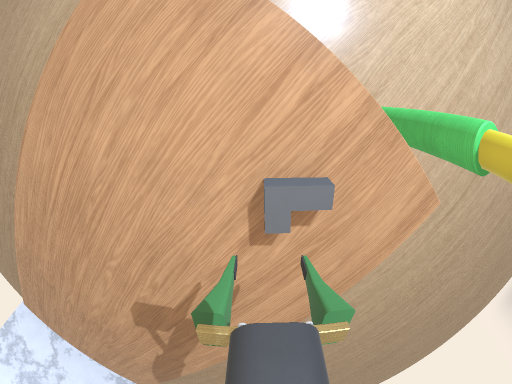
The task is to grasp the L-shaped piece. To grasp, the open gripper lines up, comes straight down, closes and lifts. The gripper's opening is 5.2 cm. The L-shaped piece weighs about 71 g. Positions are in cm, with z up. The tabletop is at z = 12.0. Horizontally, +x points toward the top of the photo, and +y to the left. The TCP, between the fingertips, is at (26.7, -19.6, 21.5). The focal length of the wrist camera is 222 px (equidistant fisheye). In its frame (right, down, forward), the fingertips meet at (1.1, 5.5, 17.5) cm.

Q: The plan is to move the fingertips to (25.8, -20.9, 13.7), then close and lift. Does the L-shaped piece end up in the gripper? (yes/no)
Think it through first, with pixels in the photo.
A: Open fingertips: (254, 222) and (300, 222)
Their height above the table: 1.7 cm
Way in: clear.
The fingers overlap it by 1.0 cm from their tips.
Width at the pads: 2.8 cm
Once gripped, the pads press on it head-on.
Weight: about 71 g
Center of mass: (292, 200), 3.0 cm horizontally from the middle of where it's gripped
The pads can hold that.
Answer: yes
